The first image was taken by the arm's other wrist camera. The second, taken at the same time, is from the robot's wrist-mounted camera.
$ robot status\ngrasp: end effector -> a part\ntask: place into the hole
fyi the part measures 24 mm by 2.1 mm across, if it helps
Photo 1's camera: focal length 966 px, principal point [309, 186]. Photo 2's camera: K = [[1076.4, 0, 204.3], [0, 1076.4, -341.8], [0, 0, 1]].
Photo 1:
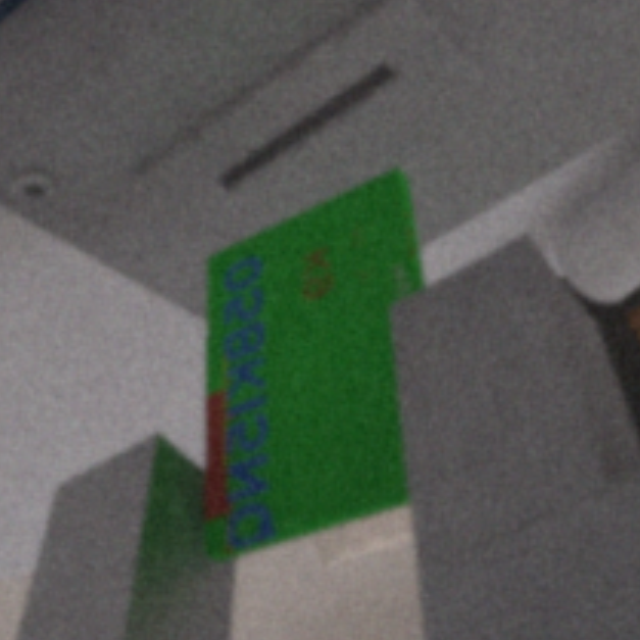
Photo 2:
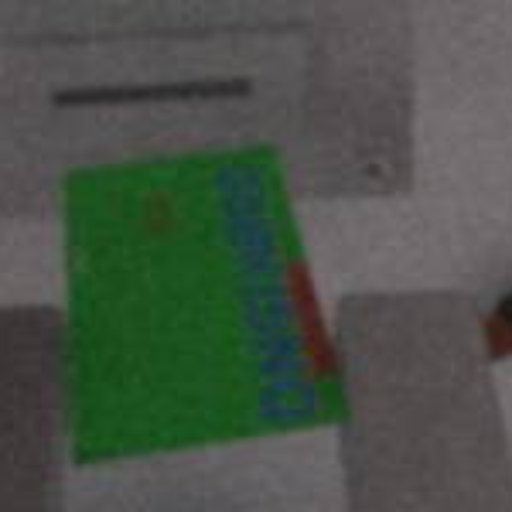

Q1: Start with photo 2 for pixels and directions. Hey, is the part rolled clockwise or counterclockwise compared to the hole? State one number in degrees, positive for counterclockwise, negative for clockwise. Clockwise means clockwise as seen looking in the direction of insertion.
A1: -2

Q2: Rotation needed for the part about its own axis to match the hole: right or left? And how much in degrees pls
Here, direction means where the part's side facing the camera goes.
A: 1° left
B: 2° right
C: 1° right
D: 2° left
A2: D

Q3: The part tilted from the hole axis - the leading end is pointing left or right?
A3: Left

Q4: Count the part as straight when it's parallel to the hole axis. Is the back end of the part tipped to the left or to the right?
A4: right

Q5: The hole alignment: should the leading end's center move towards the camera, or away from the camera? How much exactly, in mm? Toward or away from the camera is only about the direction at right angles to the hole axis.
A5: Away, 0.1 mm
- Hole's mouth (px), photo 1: [302, 132]
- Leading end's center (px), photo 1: [302, 217]
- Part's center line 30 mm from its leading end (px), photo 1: [323, 502]
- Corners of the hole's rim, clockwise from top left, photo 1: [212, 183], [386, 65], [399, 78], [227, 193]
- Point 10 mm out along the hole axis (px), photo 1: [318, 198]
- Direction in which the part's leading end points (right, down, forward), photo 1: [-0.06, -0.78, 0.62]
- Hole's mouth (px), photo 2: [152, 96]
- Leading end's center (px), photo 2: [169, 163]
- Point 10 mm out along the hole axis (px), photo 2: [150, 156]
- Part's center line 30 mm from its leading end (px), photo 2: [209, 414]
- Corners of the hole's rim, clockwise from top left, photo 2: [52, 93], [250, 81], [251, 98], [54, 110]
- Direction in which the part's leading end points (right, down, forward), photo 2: [-0.15, -0.29, 0.95]
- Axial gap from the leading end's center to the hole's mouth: 11.2 mm
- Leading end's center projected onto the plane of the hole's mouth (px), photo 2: [170, 95]
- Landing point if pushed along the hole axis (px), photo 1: [287, 142]
